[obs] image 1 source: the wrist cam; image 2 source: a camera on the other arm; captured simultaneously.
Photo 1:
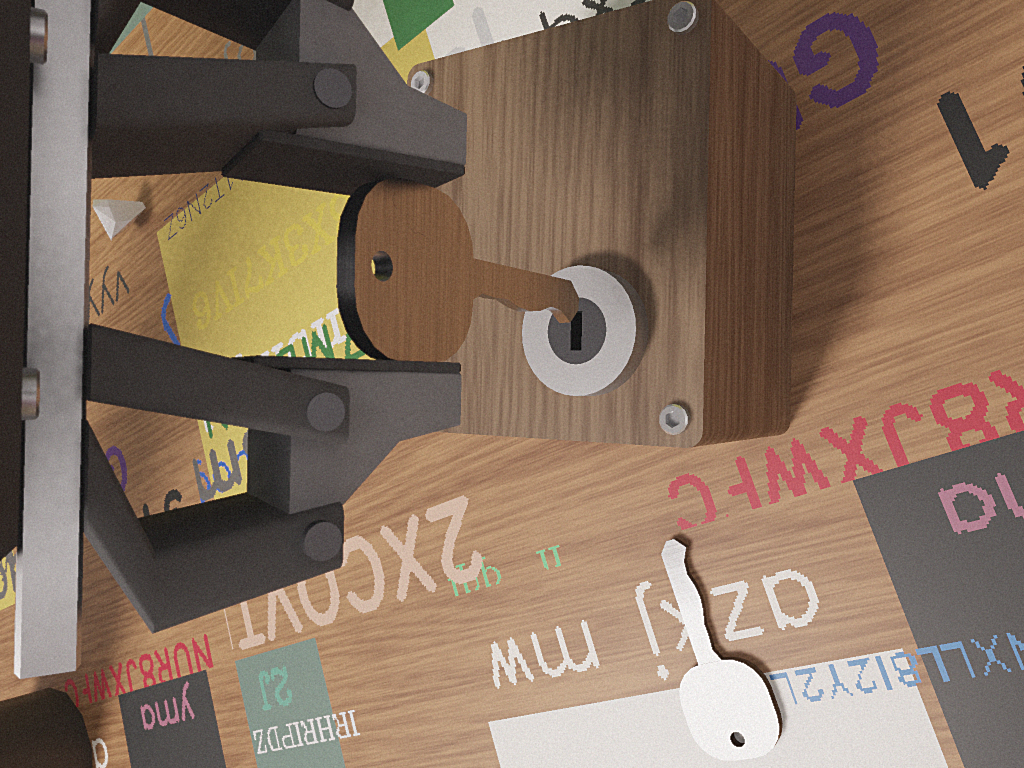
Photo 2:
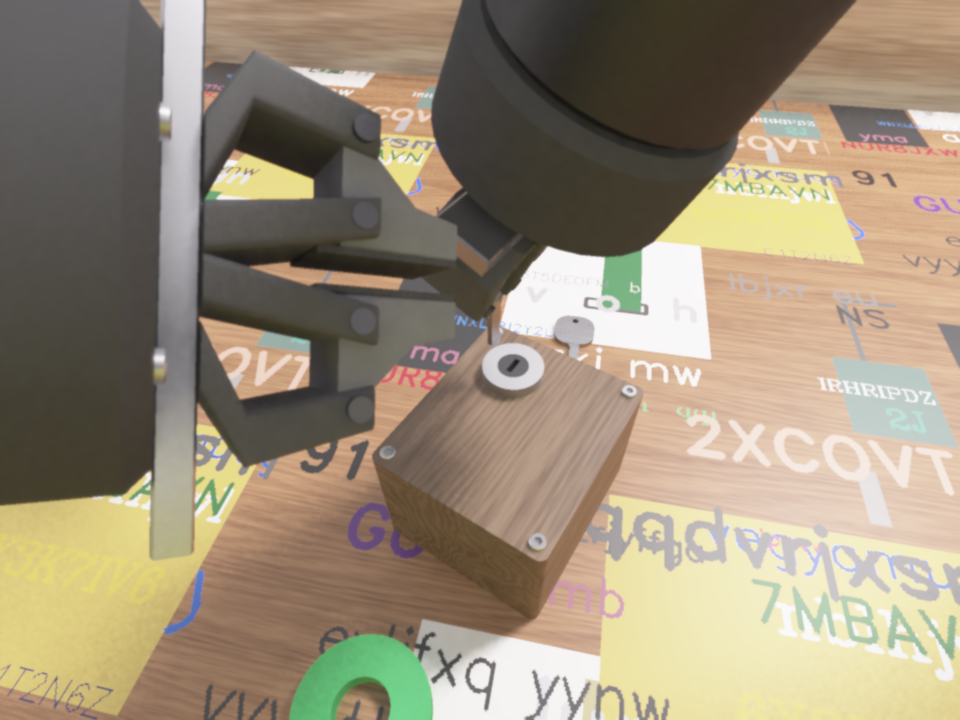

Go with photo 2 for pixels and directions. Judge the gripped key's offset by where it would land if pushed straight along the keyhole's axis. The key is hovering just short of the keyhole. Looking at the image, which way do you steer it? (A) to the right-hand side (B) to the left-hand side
A

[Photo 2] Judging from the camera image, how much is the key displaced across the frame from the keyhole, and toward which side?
7.8 mm toward the left

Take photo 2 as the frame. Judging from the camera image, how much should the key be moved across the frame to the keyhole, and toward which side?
7.8 mm toward the right
